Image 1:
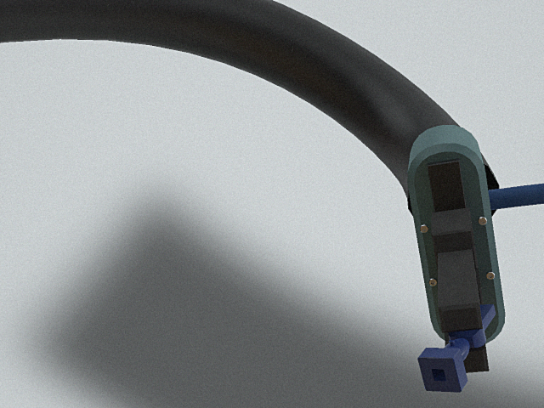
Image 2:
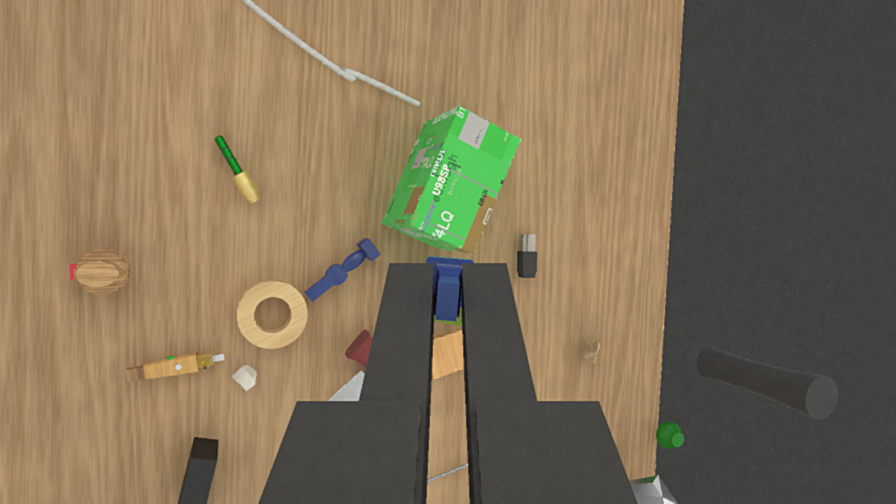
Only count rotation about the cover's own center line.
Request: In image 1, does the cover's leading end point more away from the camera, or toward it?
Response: Toward

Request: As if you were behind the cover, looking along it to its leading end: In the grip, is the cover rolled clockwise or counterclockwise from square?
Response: Clockwise

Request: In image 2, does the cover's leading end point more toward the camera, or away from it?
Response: Away
